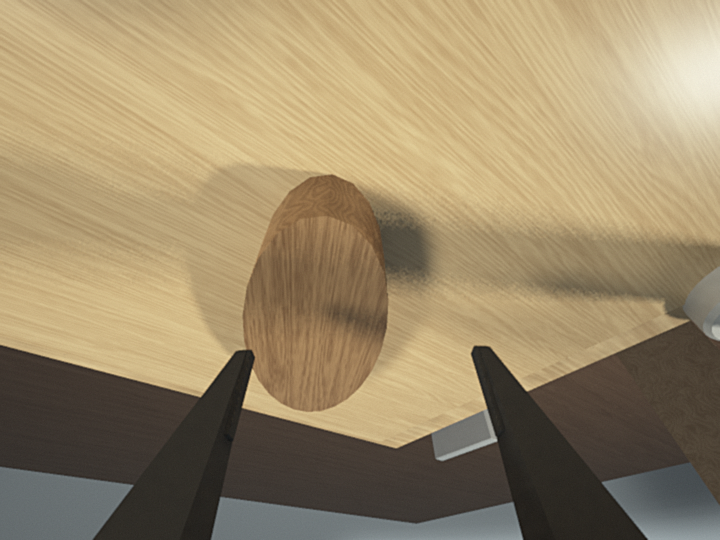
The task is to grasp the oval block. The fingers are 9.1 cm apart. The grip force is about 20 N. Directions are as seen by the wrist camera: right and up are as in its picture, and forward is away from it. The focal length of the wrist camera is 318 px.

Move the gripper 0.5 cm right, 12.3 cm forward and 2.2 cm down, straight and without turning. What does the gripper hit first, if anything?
The oval block
